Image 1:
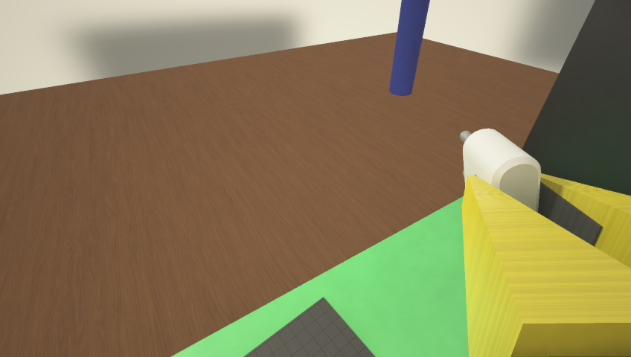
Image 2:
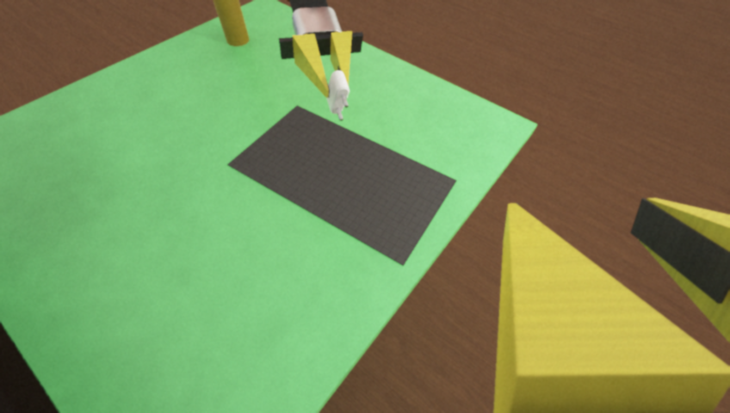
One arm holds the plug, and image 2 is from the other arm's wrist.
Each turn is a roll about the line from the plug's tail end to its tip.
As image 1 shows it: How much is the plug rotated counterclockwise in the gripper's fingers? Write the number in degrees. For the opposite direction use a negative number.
13
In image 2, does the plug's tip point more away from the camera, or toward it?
Toward
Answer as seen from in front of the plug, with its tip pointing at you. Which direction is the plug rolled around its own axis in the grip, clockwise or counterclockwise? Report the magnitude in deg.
Clockwise, 13°
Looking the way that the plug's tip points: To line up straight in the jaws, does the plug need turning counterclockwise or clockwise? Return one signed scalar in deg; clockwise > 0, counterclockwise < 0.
13
